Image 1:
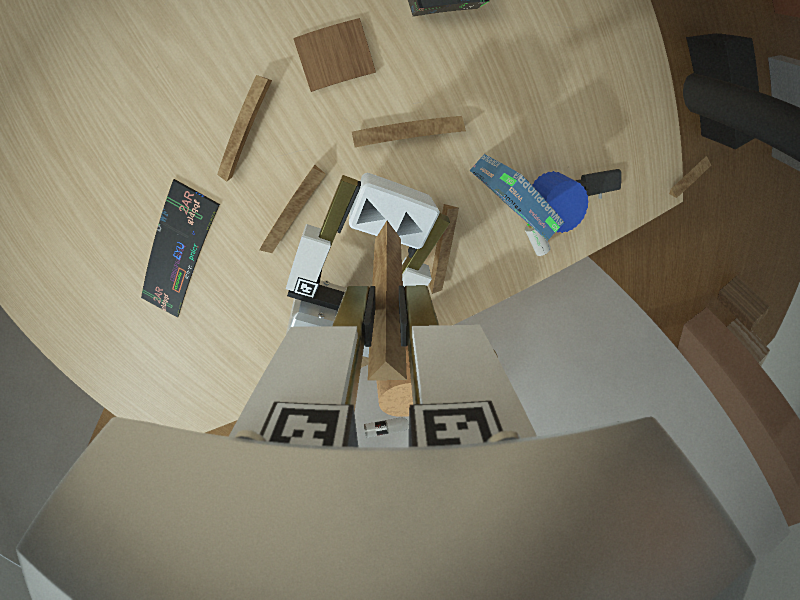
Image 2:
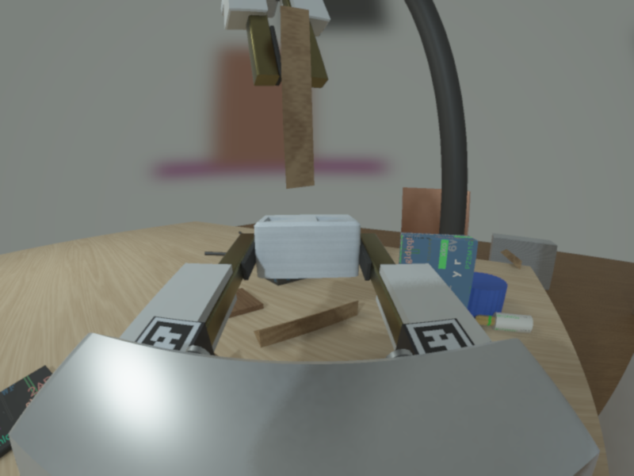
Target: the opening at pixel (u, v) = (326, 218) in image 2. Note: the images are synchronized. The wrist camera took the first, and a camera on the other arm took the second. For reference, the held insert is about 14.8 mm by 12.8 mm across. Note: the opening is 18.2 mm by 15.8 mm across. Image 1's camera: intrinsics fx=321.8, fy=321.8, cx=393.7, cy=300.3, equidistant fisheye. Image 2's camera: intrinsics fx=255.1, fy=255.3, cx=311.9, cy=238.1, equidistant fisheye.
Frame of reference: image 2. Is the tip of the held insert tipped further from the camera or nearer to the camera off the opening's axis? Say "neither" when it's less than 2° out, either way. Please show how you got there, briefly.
Tip at (297, 186)
50 mm back along its center line: (293, 84)
If it were straight, that would be at (296, 89)
The difference has a component of 6.0 px nearer to the camera
At about 0.73 px/mm, that's 6.0 / 0.73 = 8.2 mm
Its back end leans asin(8.2 / 50) = 9° that way, so its tip points further from the camera
Answer: further

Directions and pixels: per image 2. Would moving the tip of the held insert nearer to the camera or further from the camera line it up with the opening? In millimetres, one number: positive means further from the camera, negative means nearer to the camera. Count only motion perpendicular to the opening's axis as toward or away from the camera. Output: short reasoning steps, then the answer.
Image 2: tip at (297, 186), opening at (326, 218)
Image 1: tip at (387, 232), opening at (407, 226)
Let g be the gap along the axis, d the offset away from image 2's camera, and s the offset to the right in image 2
s ≈ -14.6 mm
In image 2 it looks 15.8 mm out along the axis: 0.99 g + 0.13 d + 0.01 s = 15.8
In image 1 it looks -0.6 mm out along the axis: 0.43 g - 0.66 d + 0.61 s = -0.6
Solving: g = 16.4 mm, d = -1.9 mm
Answer: 1.9

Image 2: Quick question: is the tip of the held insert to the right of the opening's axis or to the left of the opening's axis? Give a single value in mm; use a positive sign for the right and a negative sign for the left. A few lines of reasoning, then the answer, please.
Tip at (297, 186), opening at (326, 218)
Gap along the axis ≈ 16.3 mm
Pushed straight in, it lands at (297, 218)
Its miss has a component of 29.1 px to the left
Scale that way ≈ 2.0 px/mm
Offset = 29.1 / 2.0 = 14.6 mm
Answer: -14.6

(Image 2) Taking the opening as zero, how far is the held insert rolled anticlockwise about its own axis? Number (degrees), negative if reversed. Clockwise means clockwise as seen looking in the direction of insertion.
-6
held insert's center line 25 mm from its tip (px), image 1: (387, 259)
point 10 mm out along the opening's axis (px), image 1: (410, 233)
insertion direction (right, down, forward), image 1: [-0.10, -0.61, 0.79]
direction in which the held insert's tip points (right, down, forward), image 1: [-0.01, -0.71, 0.70]
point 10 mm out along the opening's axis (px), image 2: (326, 198)
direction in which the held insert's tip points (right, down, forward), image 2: [0.03, 0.93, 0.37]
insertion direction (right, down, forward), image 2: [0.01, 0.98, 0.21]
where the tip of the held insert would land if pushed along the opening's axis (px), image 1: (385, 221)
